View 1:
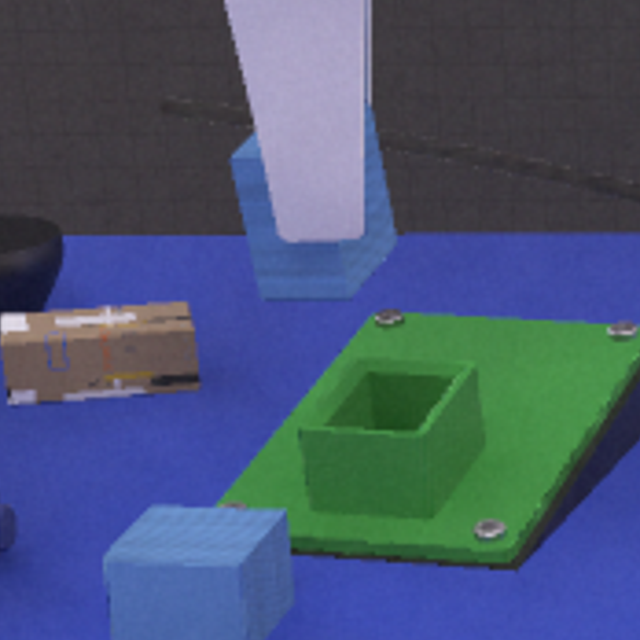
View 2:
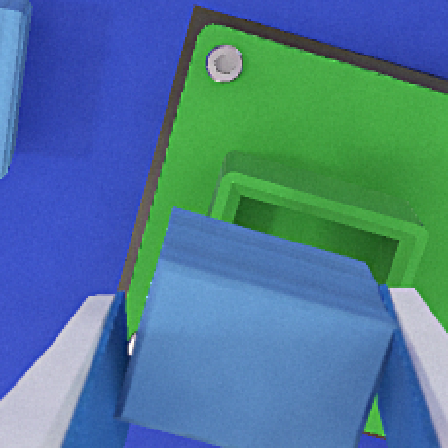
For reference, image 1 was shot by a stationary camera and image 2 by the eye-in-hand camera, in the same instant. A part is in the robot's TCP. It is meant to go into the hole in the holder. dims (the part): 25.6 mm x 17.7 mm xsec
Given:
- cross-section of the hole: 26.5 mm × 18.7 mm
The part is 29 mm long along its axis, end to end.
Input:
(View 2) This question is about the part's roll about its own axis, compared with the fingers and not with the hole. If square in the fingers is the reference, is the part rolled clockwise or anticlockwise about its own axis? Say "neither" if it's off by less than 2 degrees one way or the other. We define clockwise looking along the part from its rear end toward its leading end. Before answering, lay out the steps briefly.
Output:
Across its leading end, its midline runs from (161, 272) to (337, 322)
Square in the fingers, that would run from (157, 300) to (342, 294)
So it's rolled about 18° clockwise
So: clockwise
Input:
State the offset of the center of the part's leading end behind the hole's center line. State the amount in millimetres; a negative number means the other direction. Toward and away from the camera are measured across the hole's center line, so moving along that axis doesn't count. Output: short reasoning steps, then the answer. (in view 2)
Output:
View 2: leading end at (250, 297), hole at (304, 275)
View 1: leading end at (330, 275), hole at (387, 394)
Let g be the gap along the axis, d the offset away from view 2's camera, and s the offset to the right in view 2
s ≈ -8.0 mm
In view 2 it looks 1.6 mm out along the axis: 0.32 g + 0.95 d + 0.07 s = 1.6
In view 1 it looks 23.0 mm out along the axis: 0.91 g - 0.01 d + 0.42 s = 23.0
Solving: g = 28.9 mm, d = -7.5 mm
So: -7.5
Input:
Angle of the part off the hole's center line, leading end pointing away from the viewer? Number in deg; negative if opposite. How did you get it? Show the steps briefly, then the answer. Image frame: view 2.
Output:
If it were straight, the part would be seen about 19° from end-on
It's seen about 16° from end-on
Its rear end leans 19 - 16 = 3° toward the viewer, so its leading end points away from the viewer
So: 3
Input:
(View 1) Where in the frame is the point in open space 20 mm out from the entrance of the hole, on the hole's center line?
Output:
(374, 298)
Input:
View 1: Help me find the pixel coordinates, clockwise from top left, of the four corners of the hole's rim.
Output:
(365, 362), (455, 367), (410, 427), (318, 421)
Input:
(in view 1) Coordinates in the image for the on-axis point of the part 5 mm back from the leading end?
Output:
(325, 250)
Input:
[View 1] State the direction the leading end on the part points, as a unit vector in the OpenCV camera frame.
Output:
[0.10, 0.82, 0.56]
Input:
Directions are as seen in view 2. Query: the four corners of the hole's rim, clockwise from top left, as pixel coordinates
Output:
(240, 197), (402, 243), (365, 349), (208, 306)
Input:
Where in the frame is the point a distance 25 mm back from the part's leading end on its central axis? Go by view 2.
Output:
(254, 362)
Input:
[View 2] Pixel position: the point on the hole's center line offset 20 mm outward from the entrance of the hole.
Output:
(312, 319)
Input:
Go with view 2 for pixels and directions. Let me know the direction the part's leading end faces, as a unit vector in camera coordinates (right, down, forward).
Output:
[-0.04, -0.23, 0.97]
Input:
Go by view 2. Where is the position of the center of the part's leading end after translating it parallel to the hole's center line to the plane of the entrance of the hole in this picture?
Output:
(249, 236)
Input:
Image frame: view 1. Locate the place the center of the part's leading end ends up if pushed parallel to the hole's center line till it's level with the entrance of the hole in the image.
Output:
(351, 416)
